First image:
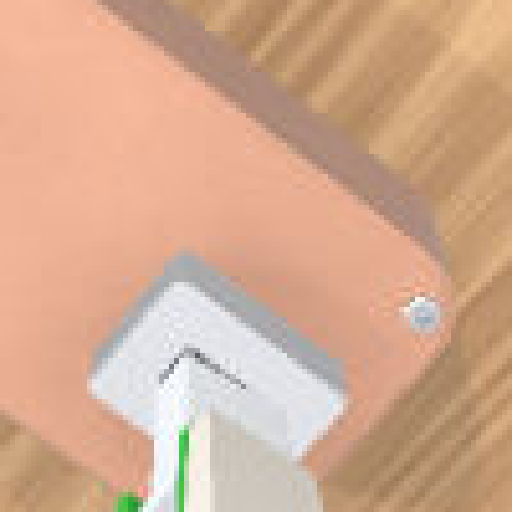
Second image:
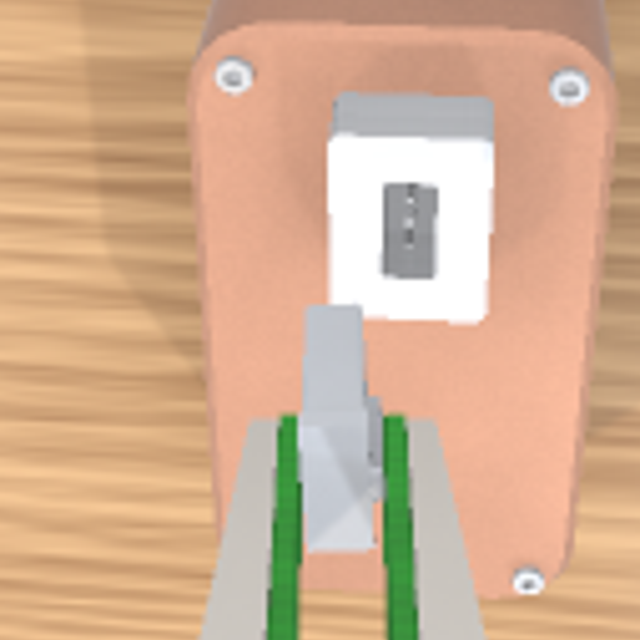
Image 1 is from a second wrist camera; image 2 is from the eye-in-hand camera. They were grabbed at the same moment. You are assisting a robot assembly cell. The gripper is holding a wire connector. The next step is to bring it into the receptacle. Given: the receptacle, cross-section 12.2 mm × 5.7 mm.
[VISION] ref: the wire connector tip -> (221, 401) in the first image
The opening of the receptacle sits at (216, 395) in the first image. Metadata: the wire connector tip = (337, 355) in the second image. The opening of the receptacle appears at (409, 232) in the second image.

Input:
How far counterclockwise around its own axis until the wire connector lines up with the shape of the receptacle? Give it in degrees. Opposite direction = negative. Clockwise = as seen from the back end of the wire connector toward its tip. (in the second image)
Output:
-3
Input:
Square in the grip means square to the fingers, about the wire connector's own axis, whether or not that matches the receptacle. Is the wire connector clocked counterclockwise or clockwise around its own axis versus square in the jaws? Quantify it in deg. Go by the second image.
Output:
counterclockwise, 3 degrees
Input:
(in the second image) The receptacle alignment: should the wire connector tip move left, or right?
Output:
right
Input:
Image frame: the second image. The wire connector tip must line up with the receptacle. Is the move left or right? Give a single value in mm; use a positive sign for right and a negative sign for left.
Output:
6.2
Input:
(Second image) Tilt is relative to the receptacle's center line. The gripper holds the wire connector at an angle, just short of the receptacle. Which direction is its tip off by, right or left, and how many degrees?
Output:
Left, 4 degrees
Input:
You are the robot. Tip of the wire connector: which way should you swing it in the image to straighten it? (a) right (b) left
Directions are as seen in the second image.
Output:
a
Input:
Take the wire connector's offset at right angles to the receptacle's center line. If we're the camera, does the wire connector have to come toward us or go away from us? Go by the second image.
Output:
toward us
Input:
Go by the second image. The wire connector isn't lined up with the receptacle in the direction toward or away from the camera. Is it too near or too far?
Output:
Too far
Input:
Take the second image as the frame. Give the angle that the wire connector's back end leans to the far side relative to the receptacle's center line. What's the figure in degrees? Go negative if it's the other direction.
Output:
-7
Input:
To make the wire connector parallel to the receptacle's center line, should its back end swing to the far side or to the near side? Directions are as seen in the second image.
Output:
far side
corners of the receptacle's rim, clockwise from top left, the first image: (188, 343), (277, 409), (245, 445), (155, 381)
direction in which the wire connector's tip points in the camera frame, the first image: [0.00, -0.44, 0.90]
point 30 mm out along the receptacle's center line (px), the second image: (396, 433)
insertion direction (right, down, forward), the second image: [0.07, -0.54, 0.84]
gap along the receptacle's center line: 15.7 mm
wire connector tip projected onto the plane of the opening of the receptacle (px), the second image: (348, 257)
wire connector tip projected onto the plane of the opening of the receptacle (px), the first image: (226, 333)
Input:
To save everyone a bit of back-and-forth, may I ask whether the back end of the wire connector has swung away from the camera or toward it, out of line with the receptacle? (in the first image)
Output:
Away
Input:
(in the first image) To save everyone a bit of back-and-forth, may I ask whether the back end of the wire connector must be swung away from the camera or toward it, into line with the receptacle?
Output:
Toward
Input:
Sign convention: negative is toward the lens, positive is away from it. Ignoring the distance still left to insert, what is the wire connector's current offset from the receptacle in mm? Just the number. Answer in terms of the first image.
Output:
-7.4
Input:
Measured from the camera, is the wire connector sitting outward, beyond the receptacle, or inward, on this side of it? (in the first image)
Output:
Inward
